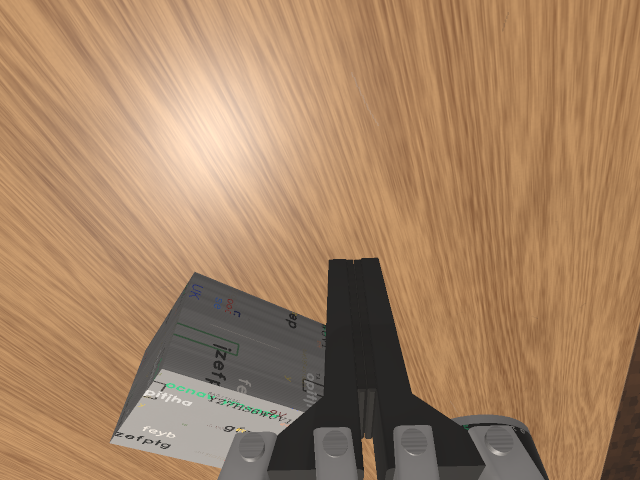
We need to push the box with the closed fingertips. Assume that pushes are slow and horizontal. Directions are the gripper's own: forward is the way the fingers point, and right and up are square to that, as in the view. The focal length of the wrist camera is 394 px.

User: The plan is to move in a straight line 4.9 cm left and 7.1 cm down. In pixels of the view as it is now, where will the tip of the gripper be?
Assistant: (235, 406)

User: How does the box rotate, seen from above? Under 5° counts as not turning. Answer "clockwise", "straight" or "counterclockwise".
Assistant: straight
